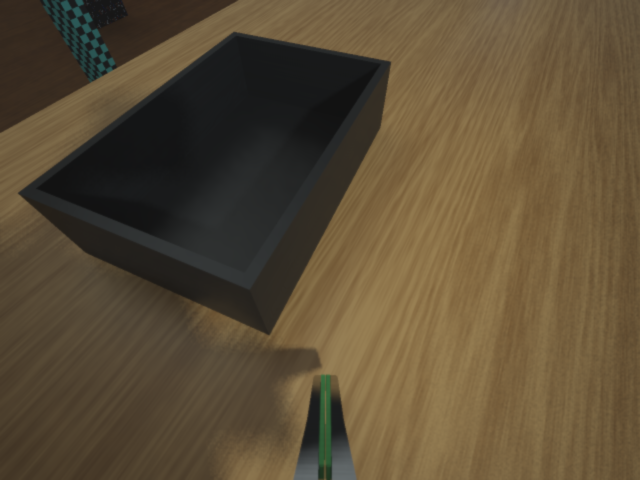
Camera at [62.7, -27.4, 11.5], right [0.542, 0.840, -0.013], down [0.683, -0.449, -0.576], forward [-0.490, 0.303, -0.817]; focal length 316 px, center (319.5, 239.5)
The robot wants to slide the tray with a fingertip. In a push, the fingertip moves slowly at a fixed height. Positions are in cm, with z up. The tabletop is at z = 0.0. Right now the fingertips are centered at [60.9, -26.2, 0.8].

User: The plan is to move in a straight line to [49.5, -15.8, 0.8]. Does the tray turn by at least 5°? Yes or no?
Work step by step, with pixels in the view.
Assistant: The push goes from [325, 379] to [367, 103].
In the view, it goes mostly up.
The center of mass is at [250, 160]. Projected to the push's height, it's at [252, 168].
The push's line passes right of the center of mass.
Pushing up, right of the center of mass, turns it counterclockwise.
Answer: Yes

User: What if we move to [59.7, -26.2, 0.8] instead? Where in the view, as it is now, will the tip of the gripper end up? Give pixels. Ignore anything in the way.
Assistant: [306, 347]

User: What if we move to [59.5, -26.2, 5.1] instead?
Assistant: [291, 281]

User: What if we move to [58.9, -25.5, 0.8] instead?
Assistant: [312, 315]
